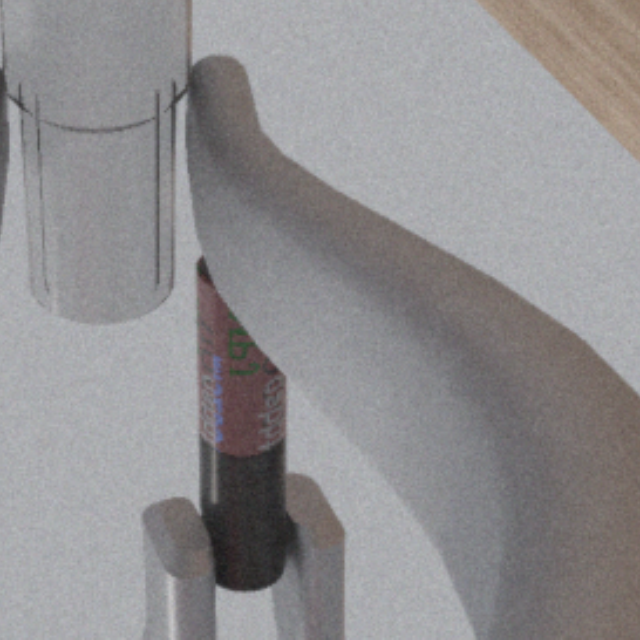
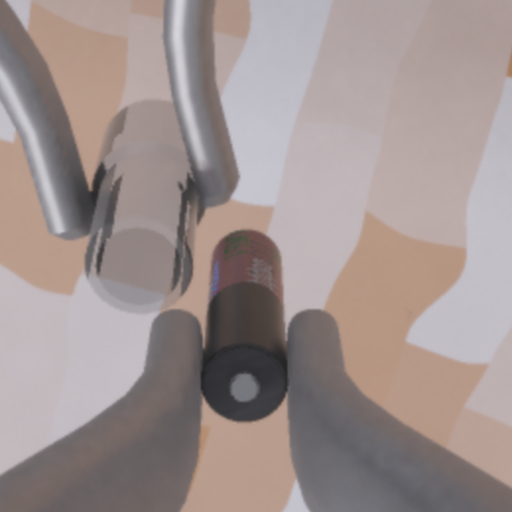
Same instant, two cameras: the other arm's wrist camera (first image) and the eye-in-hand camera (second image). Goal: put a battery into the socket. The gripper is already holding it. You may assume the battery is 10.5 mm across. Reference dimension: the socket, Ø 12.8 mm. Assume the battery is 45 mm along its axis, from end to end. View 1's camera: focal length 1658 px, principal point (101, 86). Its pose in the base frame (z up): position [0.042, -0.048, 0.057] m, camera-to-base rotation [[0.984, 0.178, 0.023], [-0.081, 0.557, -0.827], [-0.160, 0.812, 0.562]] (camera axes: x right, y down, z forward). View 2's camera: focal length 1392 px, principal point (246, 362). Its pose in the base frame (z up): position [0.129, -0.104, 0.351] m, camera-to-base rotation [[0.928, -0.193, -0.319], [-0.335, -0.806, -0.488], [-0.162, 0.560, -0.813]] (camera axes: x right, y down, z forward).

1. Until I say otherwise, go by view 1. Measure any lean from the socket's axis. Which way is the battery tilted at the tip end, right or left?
Left
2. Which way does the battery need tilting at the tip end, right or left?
Right
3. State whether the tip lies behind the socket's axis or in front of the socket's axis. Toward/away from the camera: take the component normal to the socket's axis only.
behind
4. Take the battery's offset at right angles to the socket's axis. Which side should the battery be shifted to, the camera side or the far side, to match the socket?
The camera side, 4 mm.
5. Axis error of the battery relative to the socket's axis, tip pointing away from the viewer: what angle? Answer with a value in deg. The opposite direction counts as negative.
7
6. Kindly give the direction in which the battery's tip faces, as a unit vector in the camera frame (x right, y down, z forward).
[-0.04, -0.90, -0.44]
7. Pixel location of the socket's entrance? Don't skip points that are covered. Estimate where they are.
(101, 278)
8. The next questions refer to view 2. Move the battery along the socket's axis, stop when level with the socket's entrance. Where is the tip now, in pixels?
(246, 260)
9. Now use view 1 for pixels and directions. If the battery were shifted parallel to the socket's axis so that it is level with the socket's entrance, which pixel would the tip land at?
(242, 259)
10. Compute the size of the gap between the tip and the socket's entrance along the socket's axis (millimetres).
1
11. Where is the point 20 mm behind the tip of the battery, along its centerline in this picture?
(242, 408)
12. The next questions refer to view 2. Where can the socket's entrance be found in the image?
(138, 266)
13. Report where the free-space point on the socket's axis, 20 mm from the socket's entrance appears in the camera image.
(129, 331)
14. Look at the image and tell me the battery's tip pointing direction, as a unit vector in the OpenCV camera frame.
[0.01, -0.40, 0.92]
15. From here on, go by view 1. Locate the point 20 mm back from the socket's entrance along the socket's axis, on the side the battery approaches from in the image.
(104, 411)
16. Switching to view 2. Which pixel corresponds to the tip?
(246, 262)
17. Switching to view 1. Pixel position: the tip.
(241, 264)
